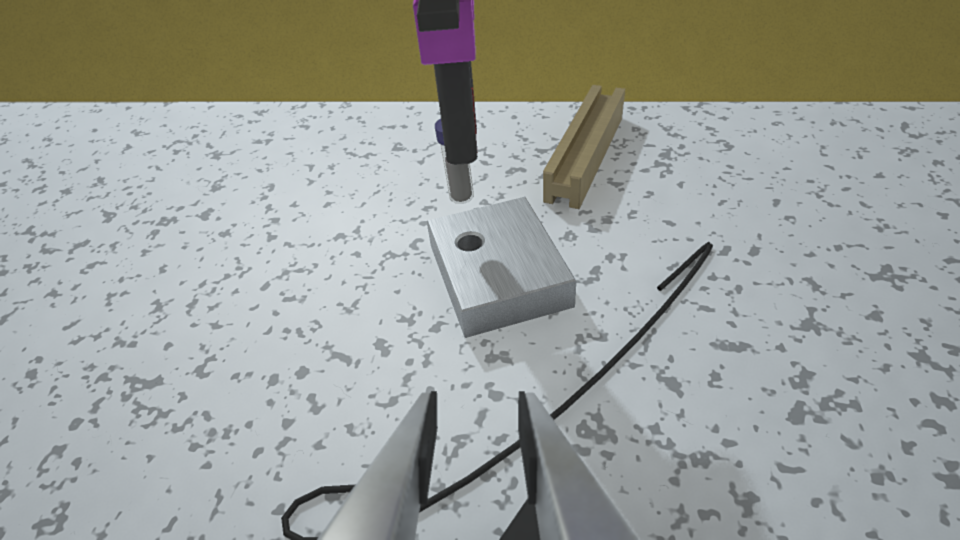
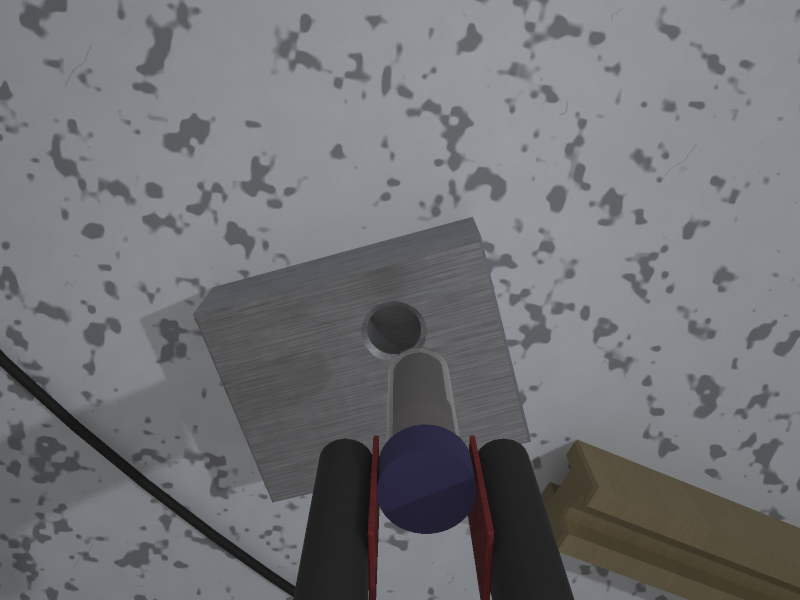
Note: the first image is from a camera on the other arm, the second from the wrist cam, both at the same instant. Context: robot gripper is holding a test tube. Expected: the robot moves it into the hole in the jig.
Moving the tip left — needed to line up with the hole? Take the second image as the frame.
yes

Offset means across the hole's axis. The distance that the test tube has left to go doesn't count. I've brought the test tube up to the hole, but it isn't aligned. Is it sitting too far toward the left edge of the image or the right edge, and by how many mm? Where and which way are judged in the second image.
The right edge, 5.3 mm

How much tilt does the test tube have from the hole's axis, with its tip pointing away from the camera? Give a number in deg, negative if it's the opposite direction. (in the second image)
1.5

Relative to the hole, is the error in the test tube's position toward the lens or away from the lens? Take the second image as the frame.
Toward the lens

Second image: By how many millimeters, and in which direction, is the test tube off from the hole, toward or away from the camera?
1.6 mm toward the camera
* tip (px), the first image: (461, 197)
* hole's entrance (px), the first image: (469, 241)
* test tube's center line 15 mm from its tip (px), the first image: (458, 172)
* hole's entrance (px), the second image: (394, 332)
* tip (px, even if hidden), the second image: (418, 372)
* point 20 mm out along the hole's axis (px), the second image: (393, 368)
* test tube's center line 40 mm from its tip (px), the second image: (426, 484)
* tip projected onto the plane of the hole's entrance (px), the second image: (415, 325)
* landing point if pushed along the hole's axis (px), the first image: (466, 234)
